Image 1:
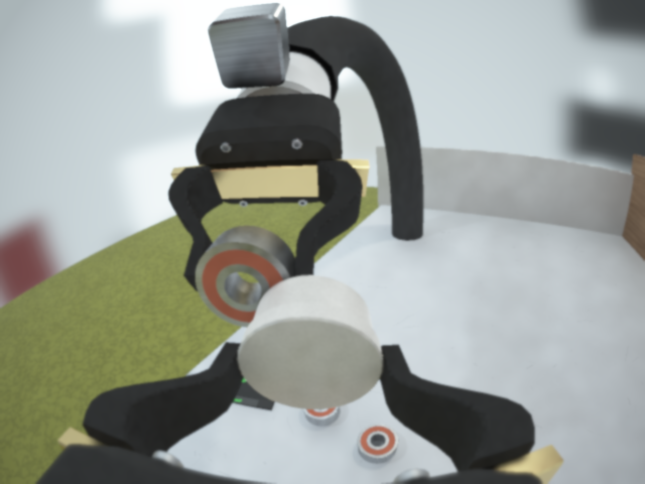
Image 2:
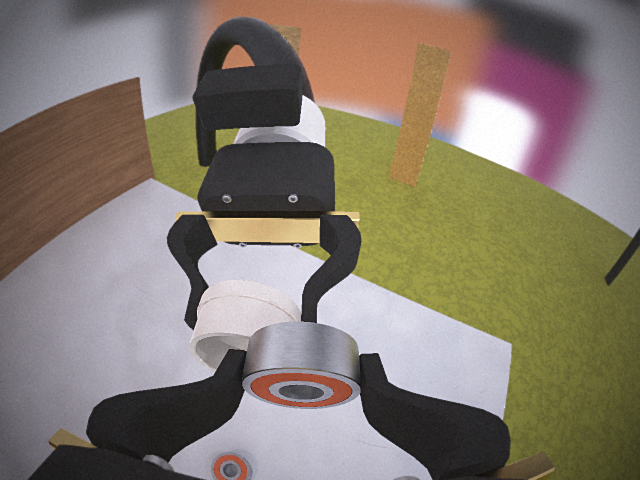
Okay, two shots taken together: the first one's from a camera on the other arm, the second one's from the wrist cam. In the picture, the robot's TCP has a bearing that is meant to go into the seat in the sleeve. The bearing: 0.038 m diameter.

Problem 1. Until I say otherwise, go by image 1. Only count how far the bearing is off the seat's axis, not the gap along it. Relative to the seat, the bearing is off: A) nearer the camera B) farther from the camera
A

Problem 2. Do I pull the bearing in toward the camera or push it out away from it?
Push it out away from the camera, 6.7 mm.

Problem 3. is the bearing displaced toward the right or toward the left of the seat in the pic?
toward the left

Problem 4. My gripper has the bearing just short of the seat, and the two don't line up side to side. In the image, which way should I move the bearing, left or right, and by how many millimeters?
Right, 28.5 mm

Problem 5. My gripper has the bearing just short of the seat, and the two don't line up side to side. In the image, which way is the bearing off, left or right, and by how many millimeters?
Left, 28.5 mm
